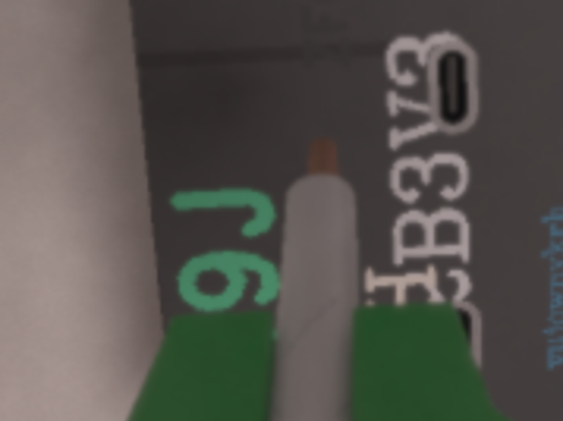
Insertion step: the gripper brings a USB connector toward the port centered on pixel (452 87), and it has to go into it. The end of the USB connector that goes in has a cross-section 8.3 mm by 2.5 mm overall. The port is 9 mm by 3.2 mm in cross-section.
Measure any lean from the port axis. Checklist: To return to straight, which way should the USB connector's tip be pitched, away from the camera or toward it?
The tip should be pitched 5.8° away from the camera.
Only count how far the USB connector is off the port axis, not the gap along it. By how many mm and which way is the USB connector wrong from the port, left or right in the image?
13 mm left
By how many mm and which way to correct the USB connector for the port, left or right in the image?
13 mm right
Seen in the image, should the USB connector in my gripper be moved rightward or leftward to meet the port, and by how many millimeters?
Rightward, 13 mm
